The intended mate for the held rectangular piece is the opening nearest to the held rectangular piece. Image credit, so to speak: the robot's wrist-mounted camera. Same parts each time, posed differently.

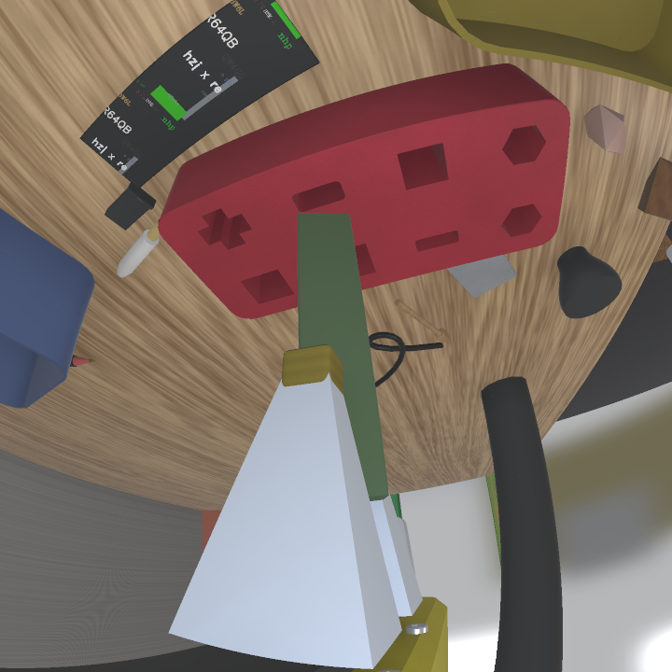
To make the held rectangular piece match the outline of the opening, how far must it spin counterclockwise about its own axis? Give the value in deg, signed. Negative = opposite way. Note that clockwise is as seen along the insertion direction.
23
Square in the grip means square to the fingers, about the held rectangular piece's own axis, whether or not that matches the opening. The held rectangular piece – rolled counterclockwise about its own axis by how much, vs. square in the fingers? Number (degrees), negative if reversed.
-23
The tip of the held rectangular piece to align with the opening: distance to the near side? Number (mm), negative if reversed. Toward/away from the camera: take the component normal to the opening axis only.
-6.4
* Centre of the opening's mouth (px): (318,196)
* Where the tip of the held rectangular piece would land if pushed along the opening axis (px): (319,182)
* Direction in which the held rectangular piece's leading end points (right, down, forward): [-0.06, -0.82, 0.57]

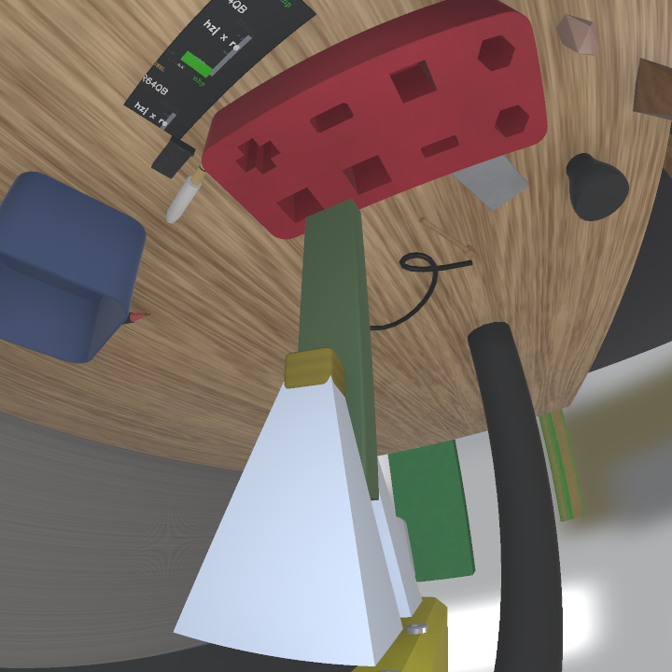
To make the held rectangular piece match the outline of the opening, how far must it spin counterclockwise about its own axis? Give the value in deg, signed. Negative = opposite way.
0
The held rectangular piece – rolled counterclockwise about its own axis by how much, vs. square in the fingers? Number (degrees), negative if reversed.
10
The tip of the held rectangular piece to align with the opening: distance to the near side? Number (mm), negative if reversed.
-4.6
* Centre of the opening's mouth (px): (331,117)
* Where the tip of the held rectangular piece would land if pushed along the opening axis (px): (317,111)
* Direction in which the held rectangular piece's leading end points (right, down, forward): [0.00, -0.84, 0.54]

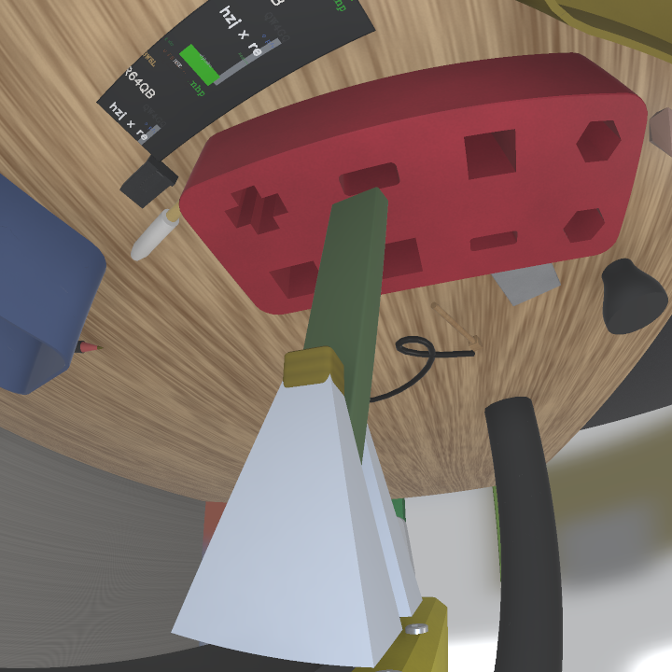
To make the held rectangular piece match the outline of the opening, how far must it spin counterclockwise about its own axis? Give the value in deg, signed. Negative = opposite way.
-17
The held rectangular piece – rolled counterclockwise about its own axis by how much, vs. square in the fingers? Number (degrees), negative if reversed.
17
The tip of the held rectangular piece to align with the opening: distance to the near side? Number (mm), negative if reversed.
0.8
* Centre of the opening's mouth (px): (369,179)
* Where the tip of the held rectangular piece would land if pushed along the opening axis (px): (357,182)
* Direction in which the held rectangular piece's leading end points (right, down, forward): [0.15, -0.88, 0.45]
